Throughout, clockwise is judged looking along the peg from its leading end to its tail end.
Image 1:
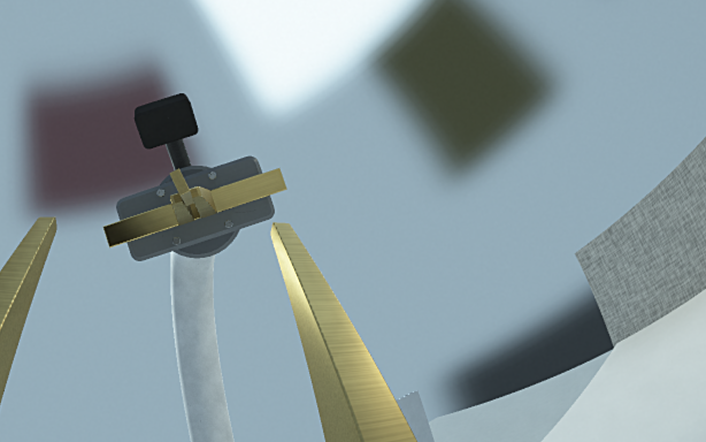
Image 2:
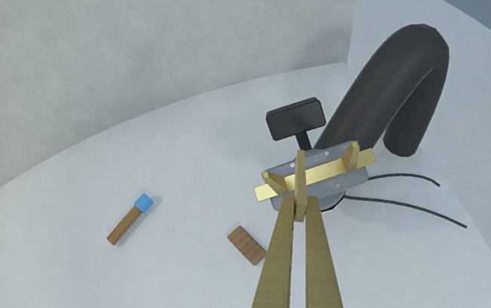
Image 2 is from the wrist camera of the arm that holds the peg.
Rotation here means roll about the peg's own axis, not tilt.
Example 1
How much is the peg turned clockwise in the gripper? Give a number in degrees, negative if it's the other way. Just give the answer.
-8
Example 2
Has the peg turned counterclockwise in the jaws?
yes
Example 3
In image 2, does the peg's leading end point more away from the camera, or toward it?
away
